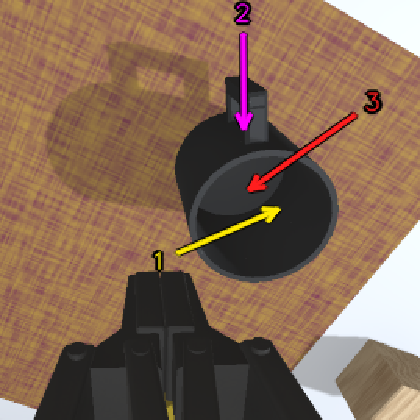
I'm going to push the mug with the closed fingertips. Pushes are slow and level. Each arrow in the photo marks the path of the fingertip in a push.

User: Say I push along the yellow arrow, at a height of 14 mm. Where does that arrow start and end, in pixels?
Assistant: From (178, 252) to (277, 209)

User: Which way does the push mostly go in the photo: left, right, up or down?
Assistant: right

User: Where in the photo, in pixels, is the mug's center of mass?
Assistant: (242, 177)

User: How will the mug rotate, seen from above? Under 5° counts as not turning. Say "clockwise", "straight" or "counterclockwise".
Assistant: counterclockwise
